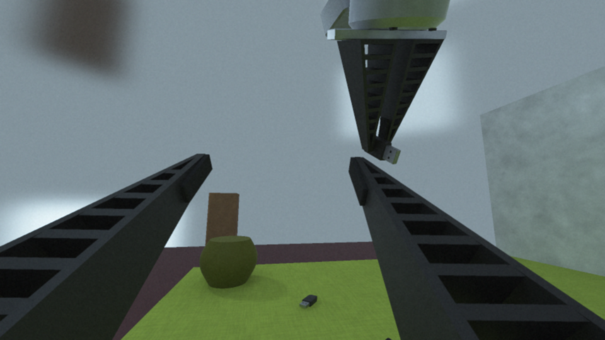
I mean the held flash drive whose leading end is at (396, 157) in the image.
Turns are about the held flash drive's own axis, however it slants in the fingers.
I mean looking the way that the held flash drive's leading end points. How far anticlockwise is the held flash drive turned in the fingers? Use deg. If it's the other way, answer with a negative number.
+10
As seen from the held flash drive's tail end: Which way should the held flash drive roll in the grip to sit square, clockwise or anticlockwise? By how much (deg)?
10 degrees clockwise
